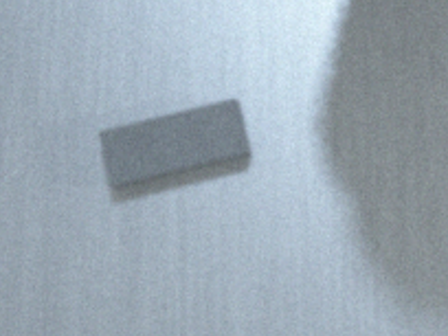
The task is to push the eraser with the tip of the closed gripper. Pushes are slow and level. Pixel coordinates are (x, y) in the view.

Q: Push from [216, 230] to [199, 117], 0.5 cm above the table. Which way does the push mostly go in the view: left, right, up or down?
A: up

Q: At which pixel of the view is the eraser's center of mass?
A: [176, 143]

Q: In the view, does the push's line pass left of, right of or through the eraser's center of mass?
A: Right of it

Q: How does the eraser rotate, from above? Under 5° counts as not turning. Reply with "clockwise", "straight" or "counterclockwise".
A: counterclockwise
